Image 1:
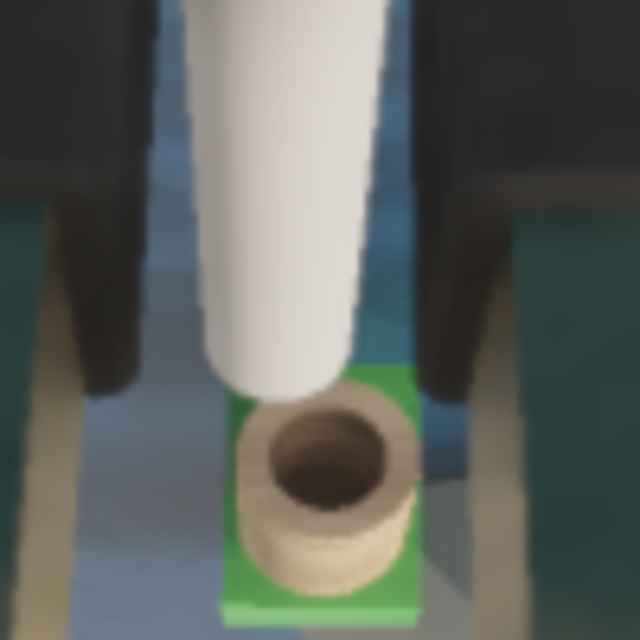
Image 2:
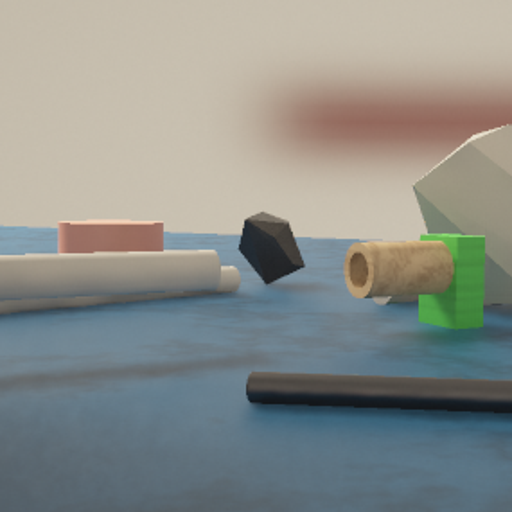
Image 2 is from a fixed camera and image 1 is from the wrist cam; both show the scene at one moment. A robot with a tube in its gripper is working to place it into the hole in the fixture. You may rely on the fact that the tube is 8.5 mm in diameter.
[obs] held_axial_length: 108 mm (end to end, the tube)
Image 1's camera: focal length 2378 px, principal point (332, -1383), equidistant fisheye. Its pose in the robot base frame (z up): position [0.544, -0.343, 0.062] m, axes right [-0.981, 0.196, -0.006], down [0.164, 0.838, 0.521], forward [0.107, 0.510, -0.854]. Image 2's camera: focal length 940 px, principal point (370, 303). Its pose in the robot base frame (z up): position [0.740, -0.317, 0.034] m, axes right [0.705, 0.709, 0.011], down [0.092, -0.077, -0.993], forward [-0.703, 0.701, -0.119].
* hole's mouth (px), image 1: (328, 458)
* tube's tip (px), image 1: (277, 337)
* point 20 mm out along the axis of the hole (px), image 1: (335, 390)
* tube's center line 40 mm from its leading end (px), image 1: (282, 94)
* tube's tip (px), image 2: (213, 269)
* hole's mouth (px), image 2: (358, 270)
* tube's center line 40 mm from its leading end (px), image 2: (16, 277)
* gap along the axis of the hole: 3.85 cm
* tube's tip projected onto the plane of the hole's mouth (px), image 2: (367, 264)
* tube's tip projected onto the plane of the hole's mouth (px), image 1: (274, 479)
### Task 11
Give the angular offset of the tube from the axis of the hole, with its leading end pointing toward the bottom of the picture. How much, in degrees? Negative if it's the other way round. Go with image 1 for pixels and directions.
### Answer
0
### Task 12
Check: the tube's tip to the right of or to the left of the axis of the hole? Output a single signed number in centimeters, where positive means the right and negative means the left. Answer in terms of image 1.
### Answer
-0.39
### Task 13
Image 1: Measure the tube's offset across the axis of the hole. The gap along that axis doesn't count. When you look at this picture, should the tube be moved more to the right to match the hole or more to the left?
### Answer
right
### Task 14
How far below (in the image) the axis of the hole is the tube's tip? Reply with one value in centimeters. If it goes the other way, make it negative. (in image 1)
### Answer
0.18
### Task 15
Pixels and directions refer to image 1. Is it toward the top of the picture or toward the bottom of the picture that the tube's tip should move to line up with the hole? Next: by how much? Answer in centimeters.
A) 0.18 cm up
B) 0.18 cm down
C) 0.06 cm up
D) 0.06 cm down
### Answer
A
